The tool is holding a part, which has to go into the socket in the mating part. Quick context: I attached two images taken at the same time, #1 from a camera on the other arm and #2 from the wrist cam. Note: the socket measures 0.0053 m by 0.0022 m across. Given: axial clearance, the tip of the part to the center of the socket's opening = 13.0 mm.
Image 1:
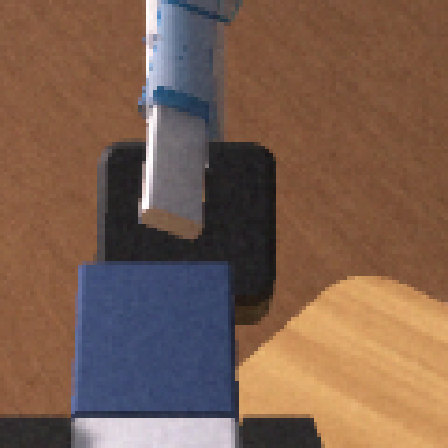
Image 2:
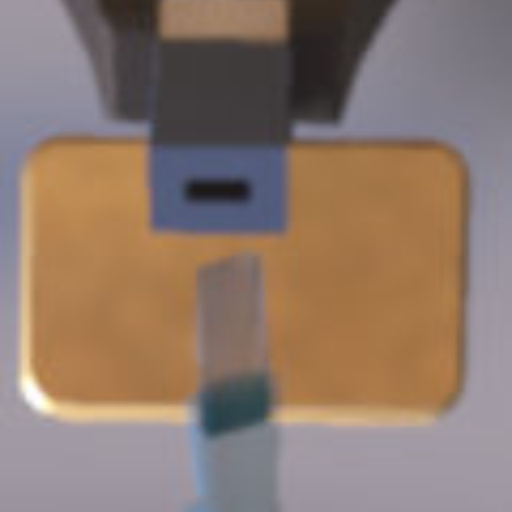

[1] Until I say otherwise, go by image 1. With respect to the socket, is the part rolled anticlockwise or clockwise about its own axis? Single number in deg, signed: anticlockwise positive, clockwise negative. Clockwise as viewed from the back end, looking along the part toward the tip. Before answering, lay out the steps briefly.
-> Across its tip, its midline runs from [141, 213] to [200, 233]
Matched to the socket, that would run from [139, 222] to [202, 224]
So it's rolled about 21° anticlockwise
Answer: +21

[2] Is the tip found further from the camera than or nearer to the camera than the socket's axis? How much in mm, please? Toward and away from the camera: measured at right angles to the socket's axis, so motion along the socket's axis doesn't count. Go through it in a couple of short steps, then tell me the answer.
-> Tip at [171, 223], socket at [156, 306]
Gap along the axis ≈ 13.0 mm
Pushed straight in, it lands at [171, 326]
Its miss has a component of 20.1 px further from the camera
Scale that way ≈ 10.78 px/mm
Offset = 20.1 / 10.78 = 1.9 mm
Answer: 1.9 mm further

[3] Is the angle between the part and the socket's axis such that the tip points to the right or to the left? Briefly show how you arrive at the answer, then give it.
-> Tip at [171, 223]
30 mm back along its center line: [185, 33]
If it were straight, that would be at [170, 29]
The difference has a component of 15.3 px to the right
At about 11.12 px/mm, that's 15.3 / 11.12 = 1.4 mm
Its back end leans asin(1.4 / 30) = 3° that way, so its tip points to the left
Answer: left

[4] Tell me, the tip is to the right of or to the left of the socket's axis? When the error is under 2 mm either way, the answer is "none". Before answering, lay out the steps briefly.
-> Tip at [171, 223], socket at [156, 306]
Gap along the axis ≈ 13.0 mm
Pushed straight in, it lands at [171, 326]
Its miss has a component of 15.5 px to the right
Scale that way ≈ 13.7 px/mm
Offset = 15.5 / 13.7 = 1.1 mm
Answer: none

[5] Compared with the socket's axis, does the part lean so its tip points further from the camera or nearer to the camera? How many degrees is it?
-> 1 degree nearer
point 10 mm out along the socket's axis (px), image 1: [156, 226]
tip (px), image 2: [228, 268]
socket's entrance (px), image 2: [217, 191]
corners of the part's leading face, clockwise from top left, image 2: [192, 268], [255, 247], [264, 267], [202, 288]
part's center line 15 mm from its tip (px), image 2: [233, 392]
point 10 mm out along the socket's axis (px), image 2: [214, 265]
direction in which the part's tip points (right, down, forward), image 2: [-0.02, -0.73, 0.68]
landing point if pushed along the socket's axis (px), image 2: [232, 170]
